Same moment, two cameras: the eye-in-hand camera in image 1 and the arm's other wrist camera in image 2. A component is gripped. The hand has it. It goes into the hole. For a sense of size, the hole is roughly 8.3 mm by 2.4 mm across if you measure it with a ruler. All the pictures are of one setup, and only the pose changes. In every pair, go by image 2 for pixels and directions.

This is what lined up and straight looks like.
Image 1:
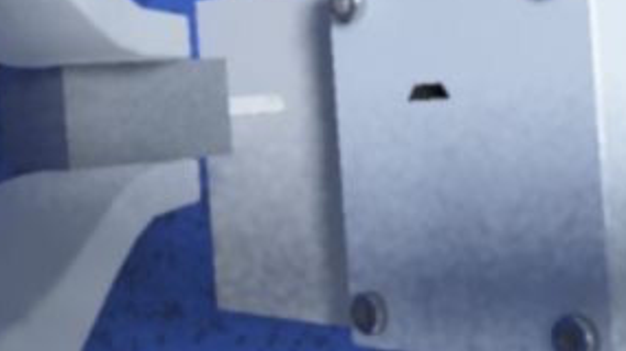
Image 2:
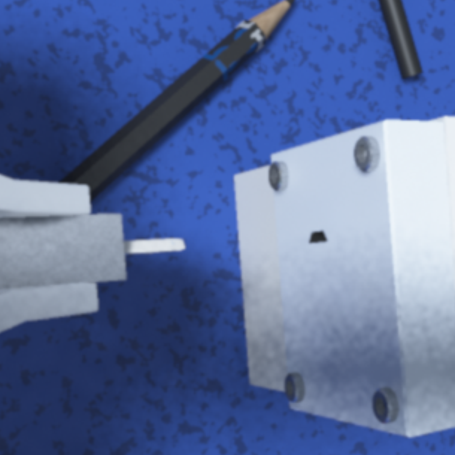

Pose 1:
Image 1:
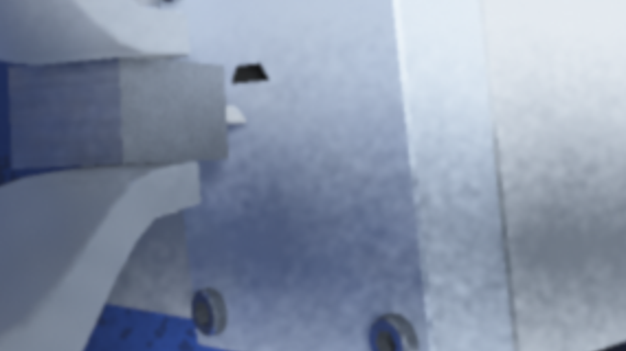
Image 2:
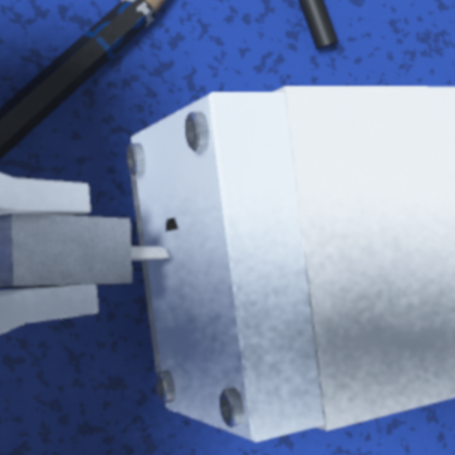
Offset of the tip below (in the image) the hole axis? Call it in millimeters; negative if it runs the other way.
5

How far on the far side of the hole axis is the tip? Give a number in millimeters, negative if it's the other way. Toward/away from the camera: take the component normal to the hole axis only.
3

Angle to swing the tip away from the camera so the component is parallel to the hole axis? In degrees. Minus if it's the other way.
-25

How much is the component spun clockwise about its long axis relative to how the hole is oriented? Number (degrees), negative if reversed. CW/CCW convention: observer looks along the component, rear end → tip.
0
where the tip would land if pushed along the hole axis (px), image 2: [169, 252]

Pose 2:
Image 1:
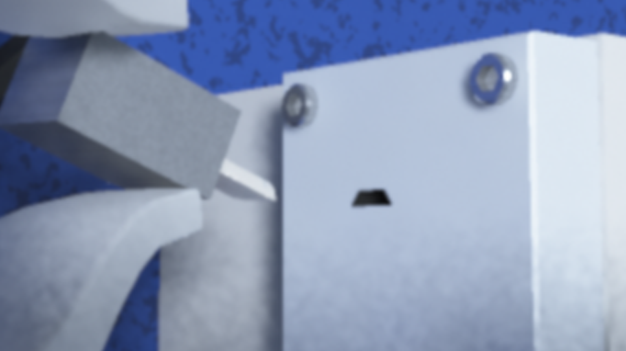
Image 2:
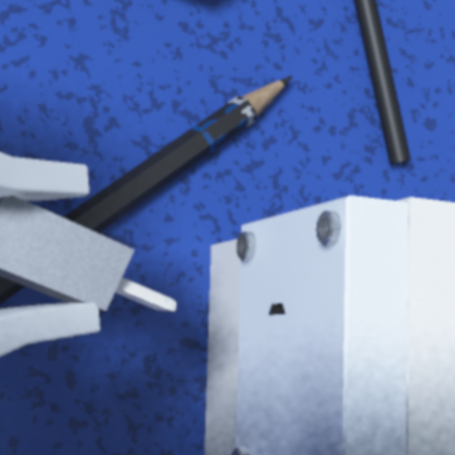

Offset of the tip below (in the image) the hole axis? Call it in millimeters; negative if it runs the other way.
0

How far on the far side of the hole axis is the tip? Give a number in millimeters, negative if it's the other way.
-4

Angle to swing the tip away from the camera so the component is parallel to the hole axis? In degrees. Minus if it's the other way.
0

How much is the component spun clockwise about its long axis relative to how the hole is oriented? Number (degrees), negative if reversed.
3
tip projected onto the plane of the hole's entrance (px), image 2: [286, 309]

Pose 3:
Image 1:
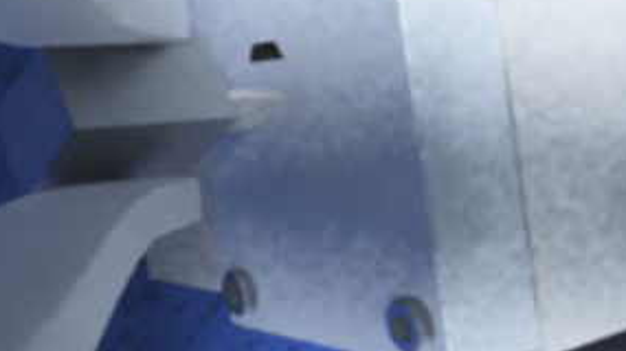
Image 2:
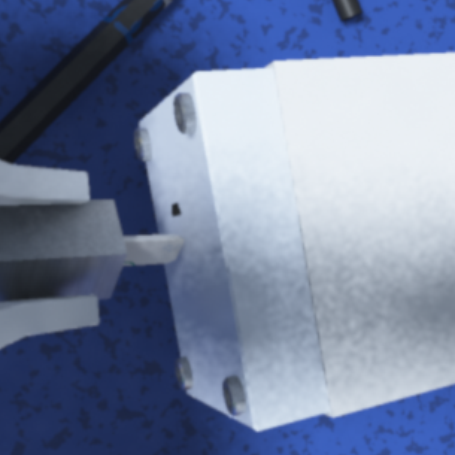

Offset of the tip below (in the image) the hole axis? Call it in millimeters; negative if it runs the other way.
7

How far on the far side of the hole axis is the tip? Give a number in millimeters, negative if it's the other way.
0

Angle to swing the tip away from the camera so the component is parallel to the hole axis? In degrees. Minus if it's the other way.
-7

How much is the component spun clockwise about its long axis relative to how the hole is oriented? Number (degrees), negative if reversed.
-31
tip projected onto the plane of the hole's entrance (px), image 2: [182, 245]
